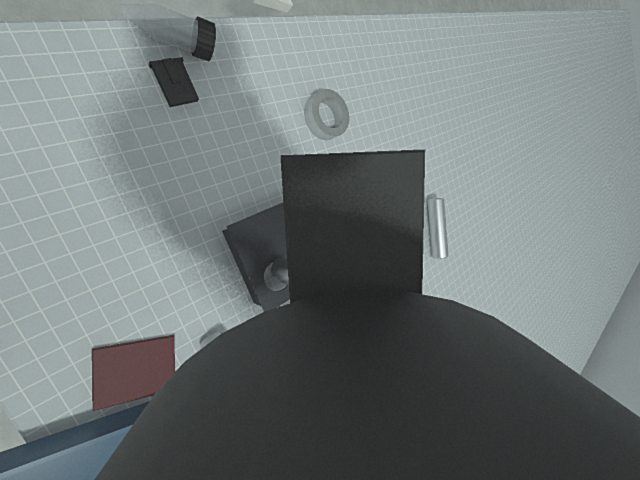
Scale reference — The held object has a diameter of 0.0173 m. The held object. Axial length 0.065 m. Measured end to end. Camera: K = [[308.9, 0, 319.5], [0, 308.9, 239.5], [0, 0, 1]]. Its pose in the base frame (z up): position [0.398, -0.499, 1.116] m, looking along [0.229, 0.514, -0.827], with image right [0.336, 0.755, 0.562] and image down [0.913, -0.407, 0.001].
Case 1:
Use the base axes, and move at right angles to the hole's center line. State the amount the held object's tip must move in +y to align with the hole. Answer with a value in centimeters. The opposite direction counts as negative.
-0.39

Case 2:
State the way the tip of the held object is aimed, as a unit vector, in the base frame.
[-0.14, 0.01, -0.99]

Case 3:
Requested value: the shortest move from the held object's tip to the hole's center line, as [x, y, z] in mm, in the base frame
[4.3, -3.9, 0.0]

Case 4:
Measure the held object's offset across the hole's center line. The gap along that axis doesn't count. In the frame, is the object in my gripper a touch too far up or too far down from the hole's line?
up

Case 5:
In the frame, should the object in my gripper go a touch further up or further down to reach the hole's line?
down

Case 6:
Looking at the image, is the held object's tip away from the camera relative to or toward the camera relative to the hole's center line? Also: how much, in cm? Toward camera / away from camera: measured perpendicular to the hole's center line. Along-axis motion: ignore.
0.06 cm away

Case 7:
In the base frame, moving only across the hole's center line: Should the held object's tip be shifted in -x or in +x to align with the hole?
+x

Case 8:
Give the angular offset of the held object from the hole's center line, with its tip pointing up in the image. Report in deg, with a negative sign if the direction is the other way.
+7

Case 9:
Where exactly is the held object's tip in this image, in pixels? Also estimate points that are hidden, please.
(281, 268)

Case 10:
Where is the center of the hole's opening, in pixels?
(278, 276)

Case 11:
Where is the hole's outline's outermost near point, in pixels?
(264, 273)

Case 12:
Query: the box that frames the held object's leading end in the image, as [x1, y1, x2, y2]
[272, 258, 289, 278]

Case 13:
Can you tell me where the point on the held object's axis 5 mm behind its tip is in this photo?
(284, 269)

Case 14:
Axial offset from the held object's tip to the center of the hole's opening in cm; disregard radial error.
0.11 cm

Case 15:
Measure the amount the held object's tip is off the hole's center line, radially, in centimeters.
0.58
